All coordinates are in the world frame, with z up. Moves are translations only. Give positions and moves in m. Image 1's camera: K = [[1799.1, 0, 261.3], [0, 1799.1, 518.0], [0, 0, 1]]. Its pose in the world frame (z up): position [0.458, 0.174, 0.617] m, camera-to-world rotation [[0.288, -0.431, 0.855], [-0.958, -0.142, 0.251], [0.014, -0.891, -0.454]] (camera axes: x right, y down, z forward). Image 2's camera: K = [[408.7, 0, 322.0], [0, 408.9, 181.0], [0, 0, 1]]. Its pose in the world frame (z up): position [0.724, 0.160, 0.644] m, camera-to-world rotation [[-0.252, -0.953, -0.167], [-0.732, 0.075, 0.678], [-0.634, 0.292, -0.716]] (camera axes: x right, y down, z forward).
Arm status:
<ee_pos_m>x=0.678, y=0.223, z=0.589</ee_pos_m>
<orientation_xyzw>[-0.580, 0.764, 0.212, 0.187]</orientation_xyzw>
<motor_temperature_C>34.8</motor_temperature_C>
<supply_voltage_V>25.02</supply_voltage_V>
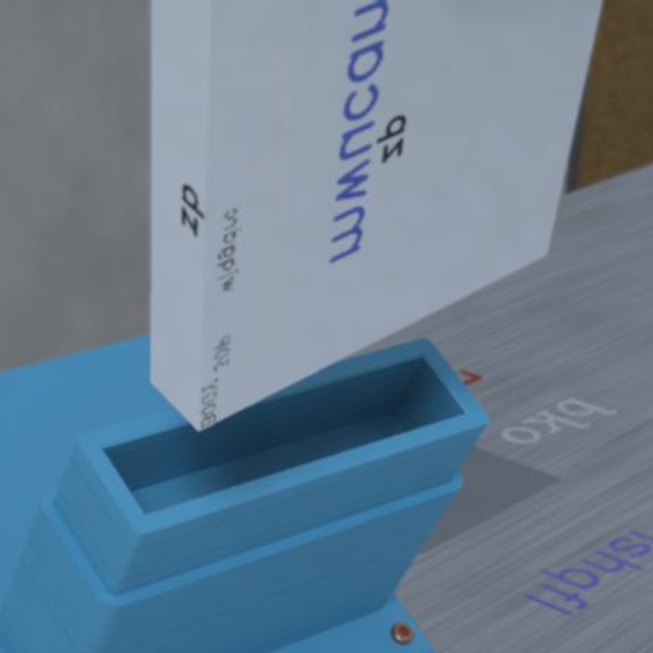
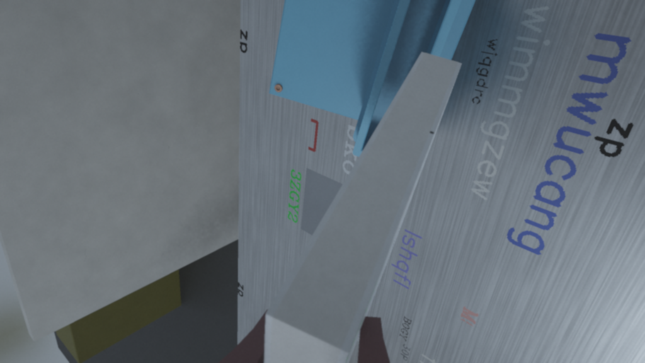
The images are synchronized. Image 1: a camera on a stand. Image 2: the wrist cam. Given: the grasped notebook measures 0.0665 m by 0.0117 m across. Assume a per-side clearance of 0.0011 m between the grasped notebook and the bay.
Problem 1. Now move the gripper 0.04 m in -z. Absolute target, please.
x=0.678, y=0.223, z=0.549
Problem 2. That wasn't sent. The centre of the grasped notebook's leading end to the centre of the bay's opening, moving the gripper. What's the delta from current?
x=0.022, y=0.015, z=-0.030
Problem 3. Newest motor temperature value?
34.8 C
